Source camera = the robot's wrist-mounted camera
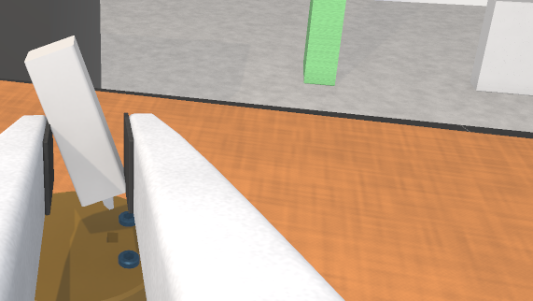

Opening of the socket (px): (112, 237)
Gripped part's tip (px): (111, 207)
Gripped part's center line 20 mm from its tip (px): (84, 136)
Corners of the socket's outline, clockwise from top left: (107, 232), (118, 232), (117, 242), (106, 242)
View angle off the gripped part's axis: 64°
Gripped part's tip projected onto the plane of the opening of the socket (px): (111, 232)
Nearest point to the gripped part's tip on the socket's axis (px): (112, 212)
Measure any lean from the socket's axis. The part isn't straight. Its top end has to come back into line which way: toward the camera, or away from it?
toward
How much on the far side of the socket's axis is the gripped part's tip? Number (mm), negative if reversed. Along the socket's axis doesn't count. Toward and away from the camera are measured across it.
2.0
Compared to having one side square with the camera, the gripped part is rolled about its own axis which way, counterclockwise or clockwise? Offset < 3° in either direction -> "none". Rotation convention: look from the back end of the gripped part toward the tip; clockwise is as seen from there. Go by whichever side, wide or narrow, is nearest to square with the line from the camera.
Clockwise
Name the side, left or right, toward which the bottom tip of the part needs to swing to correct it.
left
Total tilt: 20°
